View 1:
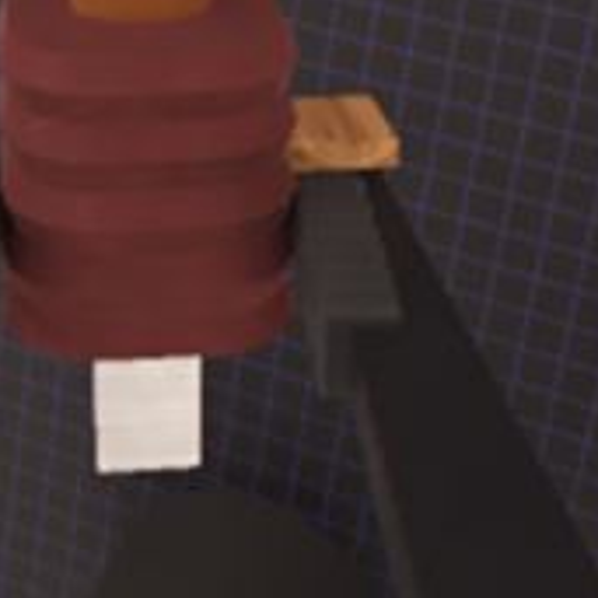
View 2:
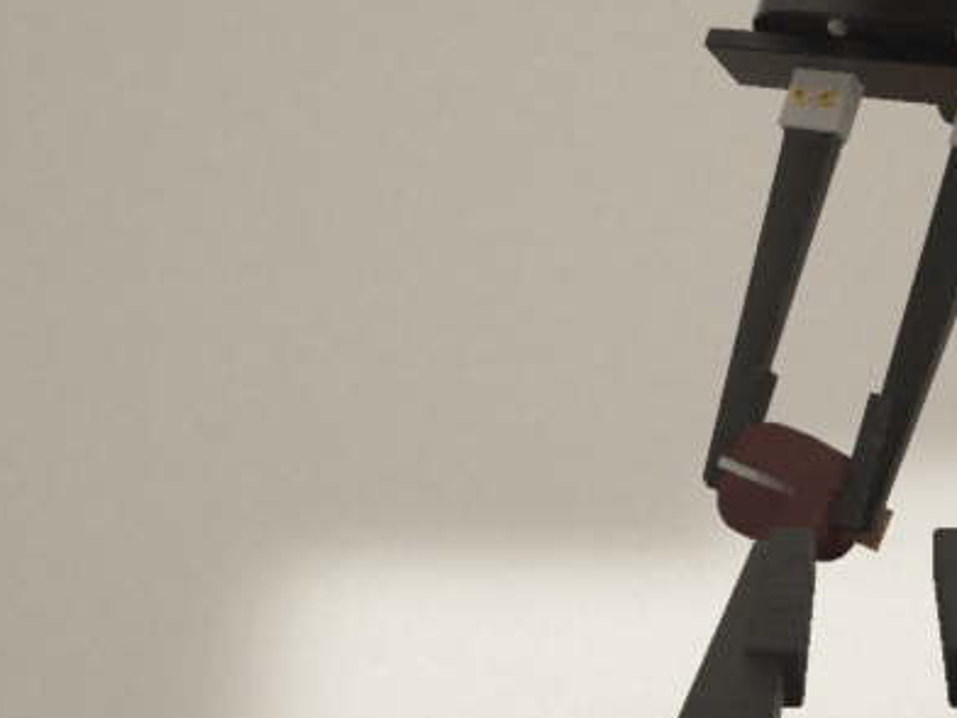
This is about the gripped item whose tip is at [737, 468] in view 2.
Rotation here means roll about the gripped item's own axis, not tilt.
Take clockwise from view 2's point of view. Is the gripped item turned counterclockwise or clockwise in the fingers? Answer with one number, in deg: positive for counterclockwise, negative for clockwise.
-6

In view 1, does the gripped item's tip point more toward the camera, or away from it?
Away

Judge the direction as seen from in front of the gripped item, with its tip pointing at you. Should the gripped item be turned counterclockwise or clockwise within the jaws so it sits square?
Counterclockwise

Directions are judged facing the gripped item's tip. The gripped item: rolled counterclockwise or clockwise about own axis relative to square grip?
Clockwise
